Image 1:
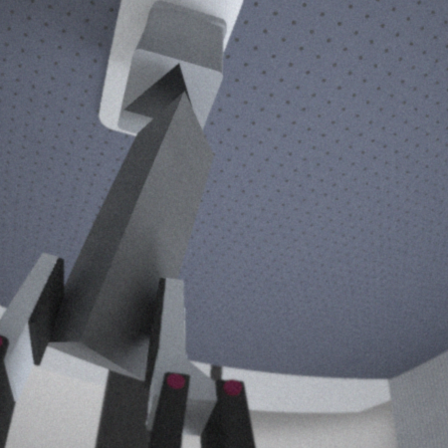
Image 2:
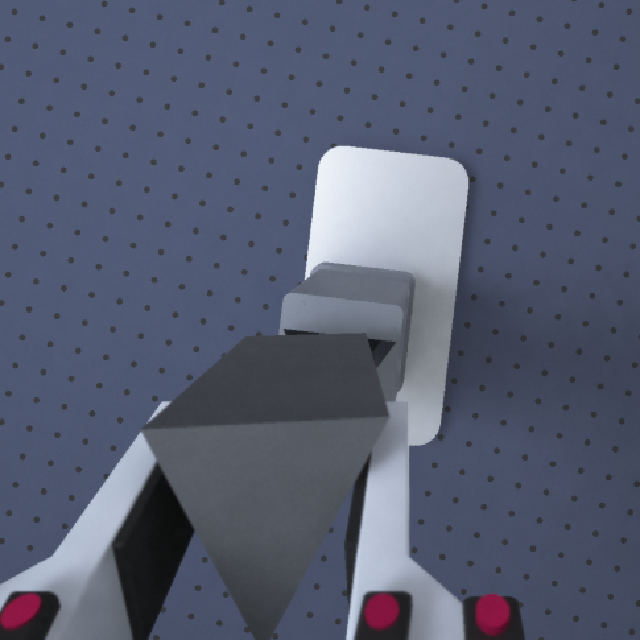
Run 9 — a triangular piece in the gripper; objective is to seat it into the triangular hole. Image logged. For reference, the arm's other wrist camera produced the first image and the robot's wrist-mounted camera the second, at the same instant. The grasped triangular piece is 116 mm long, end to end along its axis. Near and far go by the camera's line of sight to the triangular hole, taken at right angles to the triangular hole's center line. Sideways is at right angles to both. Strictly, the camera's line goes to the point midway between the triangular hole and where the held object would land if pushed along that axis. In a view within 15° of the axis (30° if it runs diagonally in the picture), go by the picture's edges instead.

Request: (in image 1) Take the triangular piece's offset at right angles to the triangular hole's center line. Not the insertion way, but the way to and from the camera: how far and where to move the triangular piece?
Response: 4 mm closer to the camera
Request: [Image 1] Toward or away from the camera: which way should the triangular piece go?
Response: Toward the camera
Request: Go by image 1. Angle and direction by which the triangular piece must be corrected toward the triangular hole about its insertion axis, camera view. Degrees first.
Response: 6.8° clockwise
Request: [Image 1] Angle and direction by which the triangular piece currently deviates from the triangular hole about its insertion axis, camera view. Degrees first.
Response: 6.8° counterclockwise
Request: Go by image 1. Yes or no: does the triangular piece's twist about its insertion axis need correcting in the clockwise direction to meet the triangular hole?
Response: Yes
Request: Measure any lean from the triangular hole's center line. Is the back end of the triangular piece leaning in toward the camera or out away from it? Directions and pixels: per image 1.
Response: away
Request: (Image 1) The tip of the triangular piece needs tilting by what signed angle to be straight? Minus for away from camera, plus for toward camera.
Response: -7.4°
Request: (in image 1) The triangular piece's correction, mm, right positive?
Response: -8 mm
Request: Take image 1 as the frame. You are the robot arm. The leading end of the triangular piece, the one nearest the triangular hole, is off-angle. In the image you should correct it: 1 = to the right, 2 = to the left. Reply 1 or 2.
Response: 2
